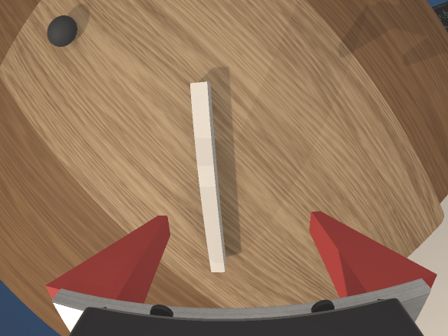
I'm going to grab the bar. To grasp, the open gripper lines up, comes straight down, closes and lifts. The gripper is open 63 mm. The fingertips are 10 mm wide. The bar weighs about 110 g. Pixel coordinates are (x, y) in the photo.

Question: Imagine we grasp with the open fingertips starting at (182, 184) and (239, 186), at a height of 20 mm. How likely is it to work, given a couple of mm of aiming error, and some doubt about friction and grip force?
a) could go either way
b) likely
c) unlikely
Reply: b
